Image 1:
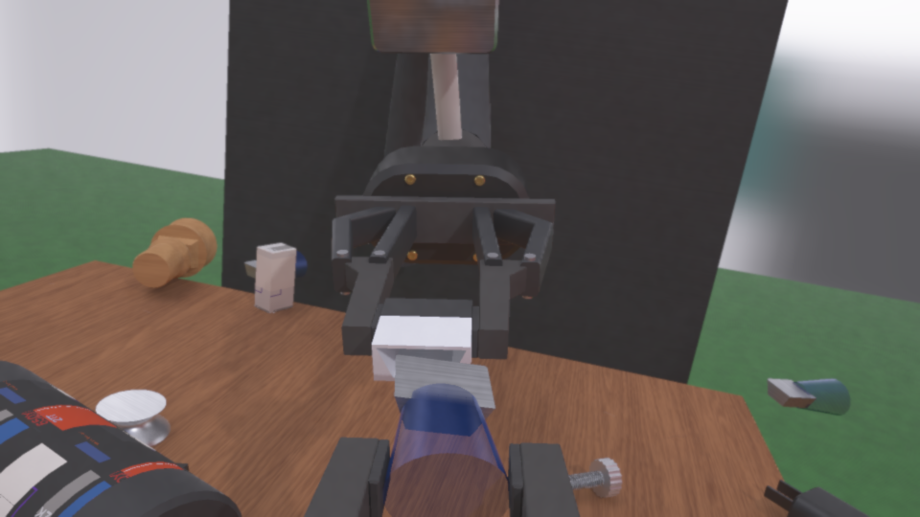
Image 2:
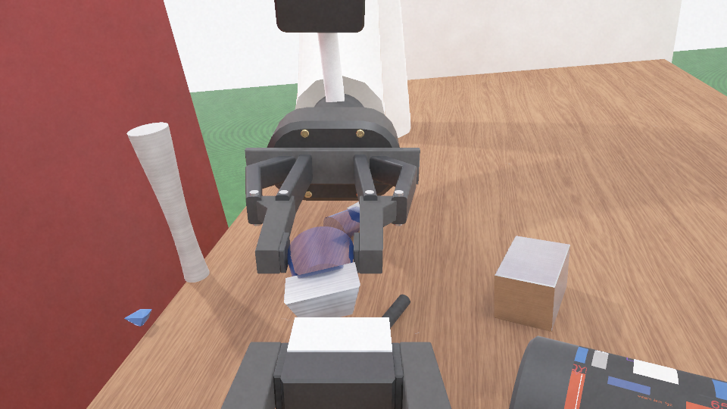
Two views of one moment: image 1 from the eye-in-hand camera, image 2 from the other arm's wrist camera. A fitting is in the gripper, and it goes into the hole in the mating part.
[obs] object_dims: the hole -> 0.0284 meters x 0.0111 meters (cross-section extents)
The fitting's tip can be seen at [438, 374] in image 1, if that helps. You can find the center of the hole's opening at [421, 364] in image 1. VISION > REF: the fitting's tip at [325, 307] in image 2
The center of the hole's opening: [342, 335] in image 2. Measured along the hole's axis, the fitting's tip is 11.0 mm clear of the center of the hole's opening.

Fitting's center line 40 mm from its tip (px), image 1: [446, 471]
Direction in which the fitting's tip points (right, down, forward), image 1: [-0.07, -0.43, 0.90]
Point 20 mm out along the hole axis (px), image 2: [344, 304]
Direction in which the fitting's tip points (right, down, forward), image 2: [0.11, 0.32, -0.94]
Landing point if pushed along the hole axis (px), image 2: [323, 324]
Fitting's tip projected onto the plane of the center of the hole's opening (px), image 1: [440, 353]
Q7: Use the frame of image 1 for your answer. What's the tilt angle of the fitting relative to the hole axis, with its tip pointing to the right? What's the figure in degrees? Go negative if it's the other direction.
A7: -6
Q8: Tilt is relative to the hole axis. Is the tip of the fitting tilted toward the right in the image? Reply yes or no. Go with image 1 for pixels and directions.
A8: no
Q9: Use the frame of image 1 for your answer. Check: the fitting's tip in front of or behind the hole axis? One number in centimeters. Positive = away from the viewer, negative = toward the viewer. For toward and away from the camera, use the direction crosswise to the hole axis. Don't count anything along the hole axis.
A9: -0.5
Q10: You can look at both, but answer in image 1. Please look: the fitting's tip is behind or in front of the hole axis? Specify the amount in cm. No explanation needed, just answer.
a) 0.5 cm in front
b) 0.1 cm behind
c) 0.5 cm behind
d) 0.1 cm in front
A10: a
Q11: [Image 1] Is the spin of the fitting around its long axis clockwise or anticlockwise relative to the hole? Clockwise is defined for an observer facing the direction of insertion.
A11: Clockwise
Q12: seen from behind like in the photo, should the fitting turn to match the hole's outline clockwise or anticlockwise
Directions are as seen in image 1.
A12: anticlockwise
